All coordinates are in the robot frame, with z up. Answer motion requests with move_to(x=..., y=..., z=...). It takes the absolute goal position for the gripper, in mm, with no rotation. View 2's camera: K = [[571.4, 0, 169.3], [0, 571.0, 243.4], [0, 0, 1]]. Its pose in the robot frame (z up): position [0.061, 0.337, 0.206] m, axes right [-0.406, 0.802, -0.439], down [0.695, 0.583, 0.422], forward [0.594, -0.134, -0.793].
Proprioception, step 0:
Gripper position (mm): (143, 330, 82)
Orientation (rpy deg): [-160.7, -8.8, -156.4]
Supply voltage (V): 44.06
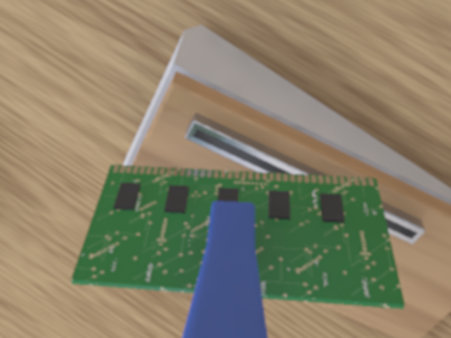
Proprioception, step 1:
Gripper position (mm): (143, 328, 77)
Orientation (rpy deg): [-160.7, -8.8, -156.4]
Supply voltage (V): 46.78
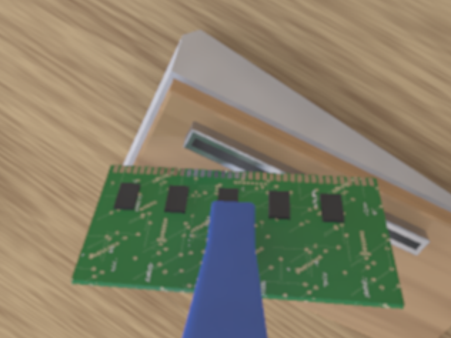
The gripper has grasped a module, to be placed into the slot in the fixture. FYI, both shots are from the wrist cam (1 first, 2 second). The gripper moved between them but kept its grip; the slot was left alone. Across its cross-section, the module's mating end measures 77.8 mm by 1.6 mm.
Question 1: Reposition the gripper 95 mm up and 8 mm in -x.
move_to(x=135, y=328, z=172)
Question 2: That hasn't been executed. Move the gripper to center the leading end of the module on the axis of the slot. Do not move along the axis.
move_to(x=141, y=350, z=69)
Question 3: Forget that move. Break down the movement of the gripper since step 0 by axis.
(0, -2, -5)
